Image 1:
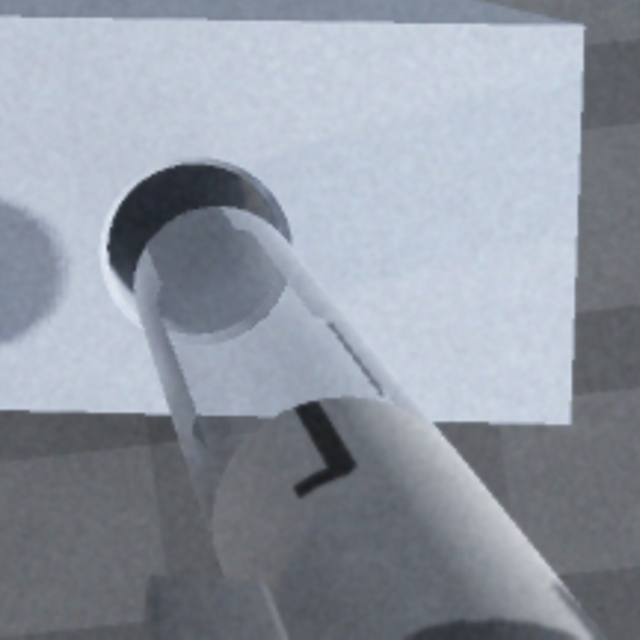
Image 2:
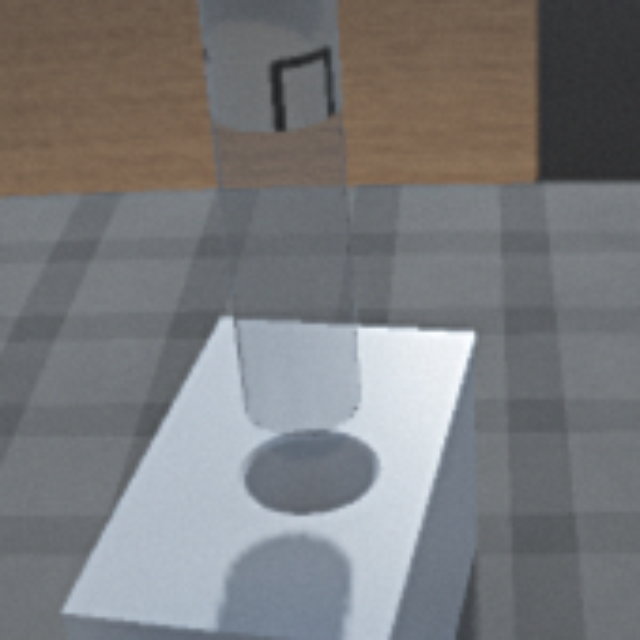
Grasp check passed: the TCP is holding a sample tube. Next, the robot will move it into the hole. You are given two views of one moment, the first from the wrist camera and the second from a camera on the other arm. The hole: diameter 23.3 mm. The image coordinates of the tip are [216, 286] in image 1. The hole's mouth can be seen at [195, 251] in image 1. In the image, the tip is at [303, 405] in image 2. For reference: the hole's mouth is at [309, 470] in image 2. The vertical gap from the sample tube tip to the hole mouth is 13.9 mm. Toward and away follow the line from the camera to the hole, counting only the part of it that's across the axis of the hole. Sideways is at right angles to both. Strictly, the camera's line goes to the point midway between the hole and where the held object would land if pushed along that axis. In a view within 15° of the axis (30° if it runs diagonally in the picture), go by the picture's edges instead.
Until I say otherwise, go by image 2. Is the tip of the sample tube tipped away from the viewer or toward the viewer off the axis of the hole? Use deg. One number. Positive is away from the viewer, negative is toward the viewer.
1
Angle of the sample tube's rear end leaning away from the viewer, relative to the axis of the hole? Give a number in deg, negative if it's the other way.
-1
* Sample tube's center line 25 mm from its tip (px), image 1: [260, 367]
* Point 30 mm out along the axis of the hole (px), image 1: [245, 335]
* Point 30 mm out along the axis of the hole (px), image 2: [296, 324]
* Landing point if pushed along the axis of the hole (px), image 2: [309, 470]
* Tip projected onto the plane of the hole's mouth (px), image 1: [196, 251]
